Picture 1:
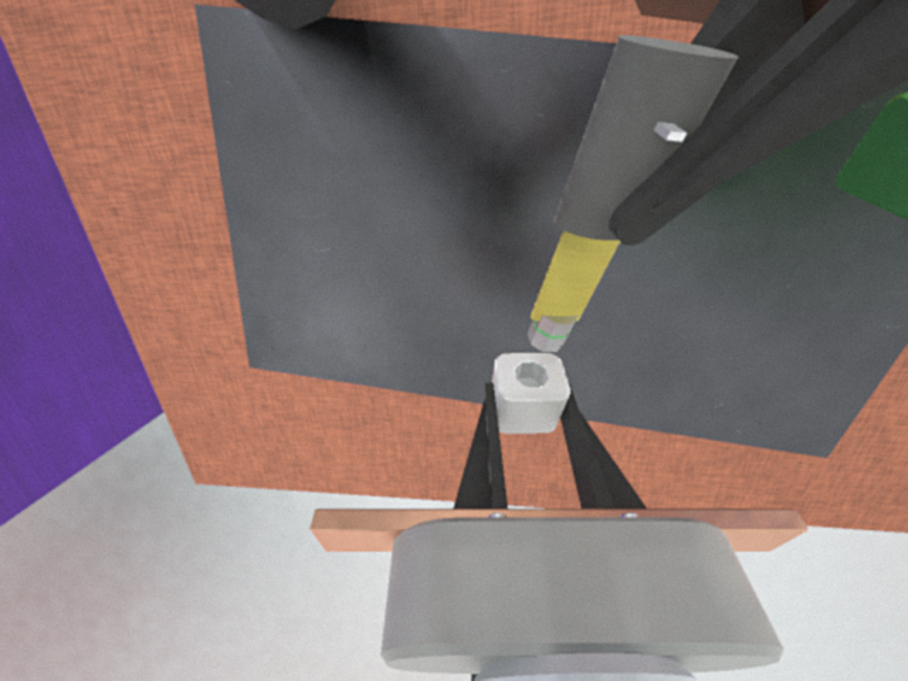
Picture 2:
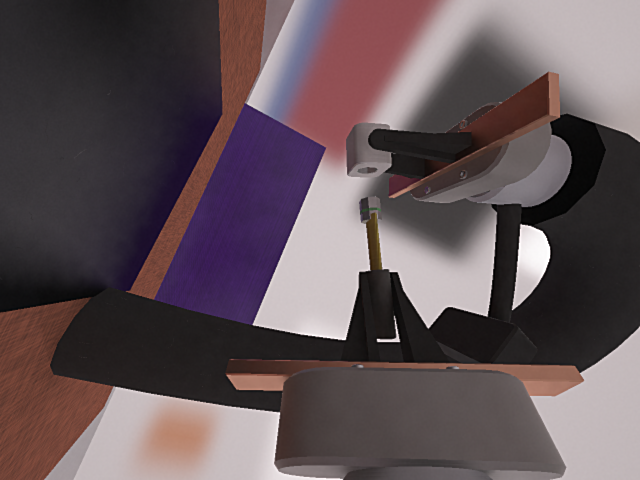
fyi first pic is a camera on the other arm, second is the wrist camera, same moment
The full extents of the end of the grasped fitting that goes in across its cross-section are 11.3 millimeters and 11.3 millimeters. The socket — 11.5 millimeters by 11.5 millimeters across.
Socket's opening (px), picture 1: x=531, y=373
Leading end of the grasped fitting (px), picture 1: x=545, y=339
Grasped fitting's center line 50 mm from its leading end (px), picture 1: x=611, y=193
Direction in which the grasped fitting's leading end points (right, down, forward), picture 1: [-0.12, 0.67, 0.74]
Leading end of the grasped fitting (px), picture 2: x=369, y=199
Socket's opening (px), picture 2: x=367, y=170
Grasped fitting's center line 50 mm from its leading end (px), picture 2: x=377, y=285
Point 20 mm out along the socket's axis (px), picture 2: x=368, y=203
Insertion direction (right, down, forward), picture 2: [-0.02, -1.00, 0.07]
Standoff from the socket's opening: 18.1 mm
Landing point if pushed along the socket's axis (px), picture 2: x=368, y=169
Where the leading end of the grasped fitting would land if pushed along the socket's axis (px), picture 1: x=535, y=373
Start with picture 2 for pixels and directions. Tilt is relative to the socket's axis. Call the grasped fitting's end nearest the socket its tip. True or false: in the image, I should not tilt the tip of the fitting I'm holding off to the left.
True
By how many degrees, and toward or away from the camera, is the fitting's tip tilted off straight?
6 degrees, away from the camera.
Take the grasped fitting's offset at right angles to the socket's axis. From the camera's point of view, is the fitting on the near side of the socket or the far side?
The near side.
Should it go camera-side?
No.
